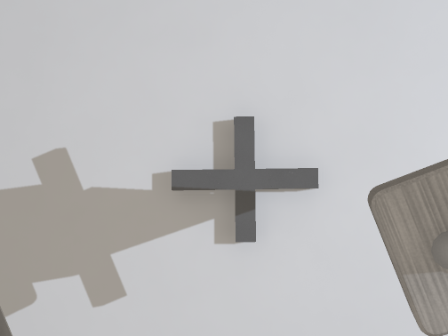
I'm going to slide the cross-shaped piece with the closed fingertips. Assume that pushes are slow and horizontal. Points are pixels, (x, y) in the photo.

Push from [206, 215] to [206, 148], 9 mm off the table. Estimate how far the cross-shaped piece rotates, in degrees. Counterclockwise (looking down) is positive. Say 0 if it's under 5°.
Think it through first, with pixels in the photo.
In the photo, it goes mostly up.
The center of mass is at [244, 179].
The push's line passes left of the center of mass.
Pushing up, left of the center of mass, turns it clockwise.
Answer: -34
